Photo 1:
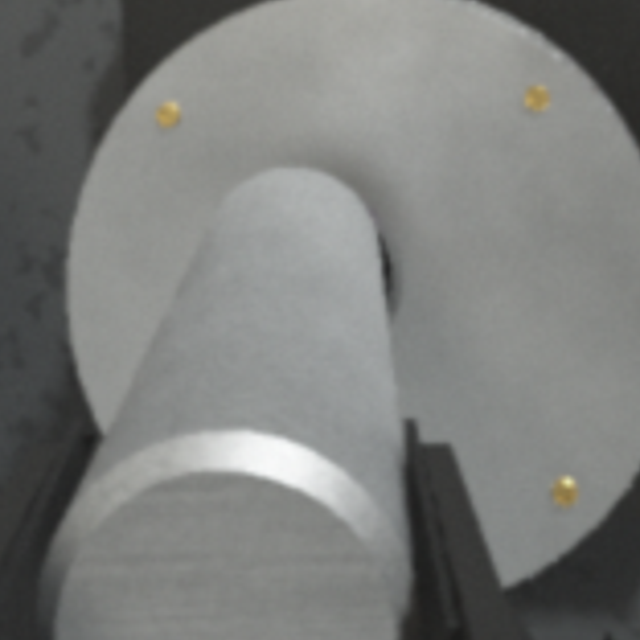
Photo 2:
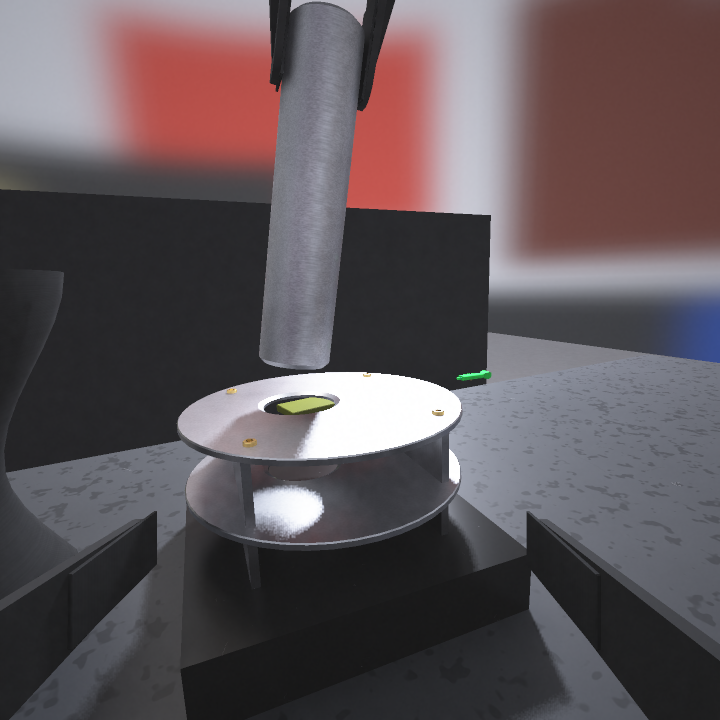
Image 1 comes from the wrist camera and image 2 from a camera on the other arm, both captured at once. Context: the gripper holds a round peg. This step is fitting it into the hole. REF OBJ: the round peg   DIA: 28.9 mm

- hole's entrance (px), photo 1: (309, 274)
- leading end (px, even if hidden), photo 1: (292, 252)
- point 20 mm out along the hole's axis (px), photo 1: (288, 301)
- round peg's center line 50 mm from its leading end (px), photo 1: (277, 337)
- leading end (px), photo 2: (294, 363)
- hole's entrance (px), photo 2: (299, 402)
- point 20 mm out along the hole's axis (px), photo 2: (296, 353)
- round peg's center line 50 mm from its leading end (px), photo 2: (305, 240)
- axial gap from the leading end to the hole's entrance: 14.9 mm
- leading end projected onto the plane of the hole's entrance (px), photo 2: (296, 397)
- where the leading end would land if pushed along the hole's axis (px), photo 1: (308, 235)
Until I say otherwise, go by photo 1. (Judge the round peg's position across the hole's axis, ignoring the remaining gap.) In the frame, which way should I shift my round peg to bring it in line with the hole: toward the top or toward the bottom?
bottom
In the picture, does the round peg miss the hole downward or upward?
It misses upward in the picture.
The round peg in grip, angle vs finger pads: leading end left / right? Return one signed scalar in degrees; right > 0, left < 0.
2
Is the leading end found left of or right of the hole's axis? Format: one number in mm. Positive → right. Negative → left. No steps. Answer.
-0.2
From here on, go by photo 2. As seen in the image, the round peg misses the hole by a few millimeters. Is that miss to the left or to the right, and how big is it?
To the left, 1.2 mm
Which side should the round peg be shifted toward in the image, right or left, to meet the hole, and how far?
Right, 1.2 mm
